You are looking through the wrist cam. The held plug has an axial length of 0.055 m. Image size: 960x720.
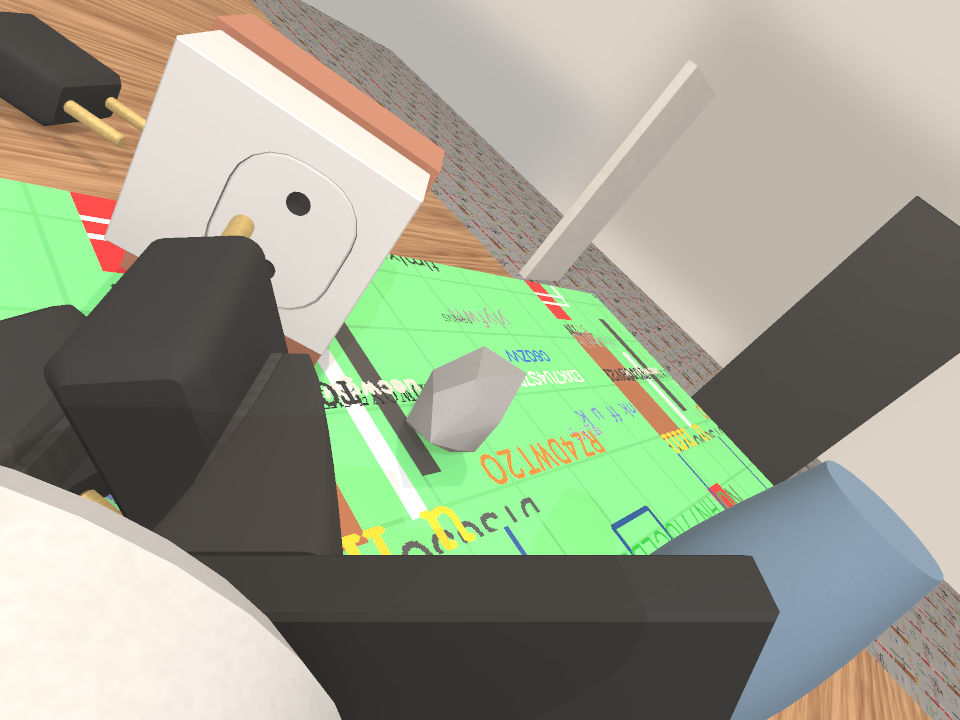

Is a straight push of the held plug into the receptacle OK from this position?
Not yet. Tilt the held plug's tail end 5° left and 4° up in the image, pivoting on its tip. Roll it 35° clockwise, as seen from its tail end. Then slide it straight in.
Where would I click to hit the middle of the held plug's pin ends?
(254, 268)
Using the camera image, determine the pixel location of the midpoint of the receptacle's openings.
(280, 237)
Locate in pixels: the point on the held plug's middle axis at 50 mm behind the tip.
(170, 443)
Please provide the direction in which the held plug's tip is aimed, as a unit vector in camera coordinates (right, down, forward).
[-0.10, -0.59, 0.80]
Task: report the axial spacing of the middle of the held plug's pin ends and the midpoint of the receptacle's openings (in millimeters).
18.1 mm
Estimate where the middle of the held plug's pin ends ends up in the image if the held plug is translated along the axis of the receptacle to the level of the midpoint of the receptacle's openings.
(280, 236)
